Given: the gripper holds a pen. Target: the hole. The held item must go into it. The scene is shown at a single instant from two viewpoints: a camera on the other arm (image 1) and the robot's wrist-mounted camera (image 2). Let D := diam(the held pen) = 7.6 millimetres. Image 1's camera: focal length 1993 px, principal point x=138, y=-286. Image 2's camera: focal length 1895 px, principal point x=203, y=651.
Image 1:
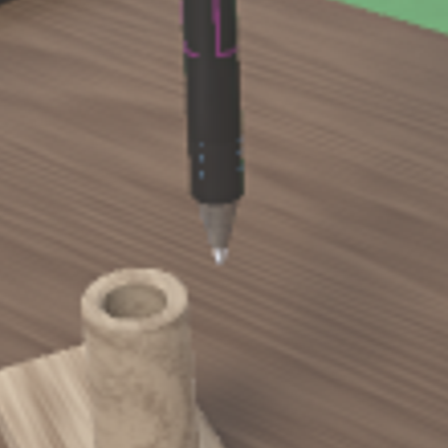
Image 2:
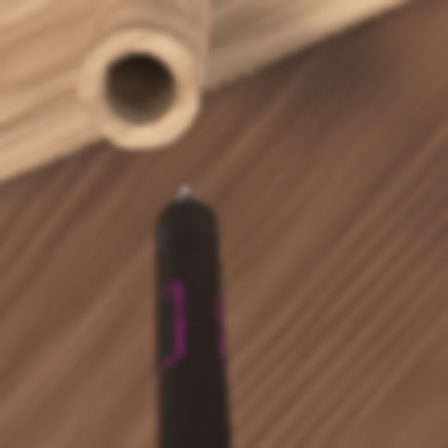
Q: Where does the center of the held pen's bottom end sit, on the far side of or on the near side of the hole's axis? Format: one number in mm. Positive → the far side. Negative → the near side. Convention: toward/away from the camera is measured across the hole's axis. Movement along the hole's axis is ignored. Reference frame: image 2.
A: 10.7
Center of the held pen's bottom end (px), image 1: x=220, y=263
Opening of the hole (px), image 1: x=134, y=297
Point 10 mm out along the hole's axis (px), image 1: x=128, y=234
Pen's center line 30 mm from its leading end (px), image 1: x=211, y=64
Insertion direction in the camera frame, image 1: [0.08, 0.95, 0.30]
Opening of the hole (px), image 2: x=139, y=91
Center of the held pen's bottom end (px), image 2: x=185, y=190
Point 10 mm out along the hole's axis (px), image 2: x=133, y=122
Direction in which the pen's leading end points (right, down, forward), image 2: [-0.02, -0.61, 0.80]
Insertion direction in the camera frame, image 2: [0.05, -0.59, 0.81]
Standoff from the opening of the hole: 1.3 mm
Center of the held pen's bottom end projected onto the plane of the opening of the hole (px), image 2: x=186, y=185
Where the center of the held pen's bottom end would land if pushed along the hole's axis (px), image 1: x=221, y=272
